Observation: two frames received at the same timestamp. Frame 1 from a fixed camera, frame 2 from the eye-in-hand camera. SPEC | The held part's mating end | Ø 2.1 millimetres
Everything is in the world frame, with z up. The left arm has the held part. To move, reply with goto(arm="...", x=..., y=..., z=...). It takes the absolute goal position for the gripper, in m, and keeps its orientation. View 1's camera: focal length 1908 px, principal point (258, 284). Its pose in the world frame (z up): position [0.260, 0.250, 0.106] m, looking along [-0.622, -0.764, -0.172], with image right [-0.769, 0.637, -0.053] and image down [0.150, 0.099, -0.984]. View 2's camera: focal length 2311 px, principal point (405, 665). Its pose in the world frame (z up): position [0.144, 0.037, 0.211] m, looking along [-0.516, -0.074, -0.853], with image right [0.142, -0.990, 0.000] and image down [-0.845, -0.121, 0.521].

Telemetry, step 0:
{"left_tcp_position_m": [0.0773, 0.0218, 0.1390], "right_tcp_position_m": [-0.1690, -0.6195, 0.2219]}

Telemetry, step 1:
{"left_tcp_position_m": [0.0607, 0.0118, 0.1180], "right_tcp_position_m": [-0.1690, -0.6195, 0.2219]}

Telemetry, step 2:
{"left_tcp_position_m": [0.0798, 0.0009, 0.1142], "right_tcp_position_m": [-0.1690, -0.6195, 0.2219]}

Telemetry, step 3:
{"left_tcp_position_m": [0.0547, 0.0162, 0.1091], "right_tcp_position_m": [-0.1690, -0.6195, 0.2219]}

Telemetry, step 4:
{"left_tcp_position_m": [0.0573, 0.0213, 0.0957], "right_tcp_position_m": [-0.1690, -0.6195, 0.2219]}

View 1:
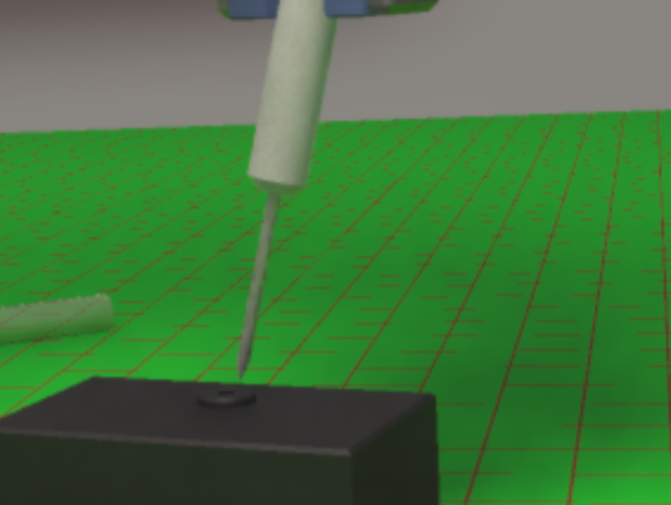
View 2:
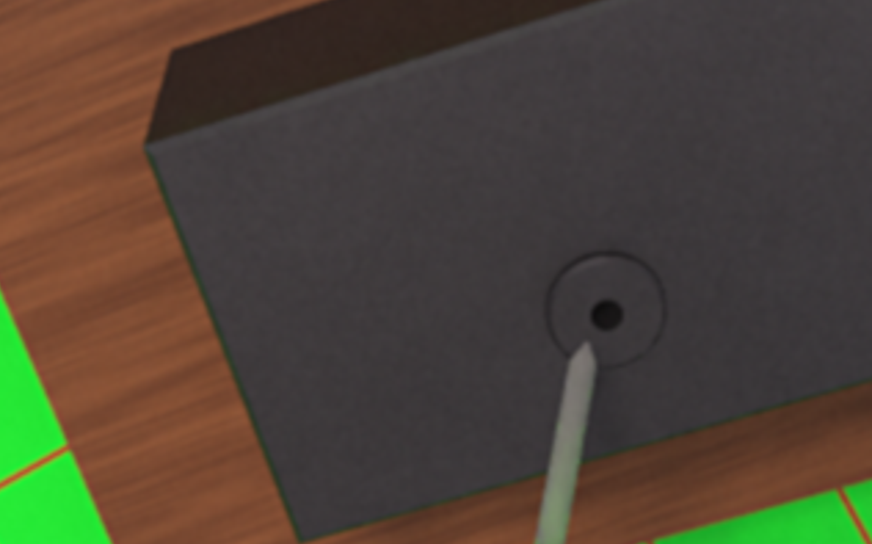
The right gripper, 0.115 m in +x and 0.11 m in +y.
goto(arm="right", x=-0.0540, y=-0.5095, z=0.2219)
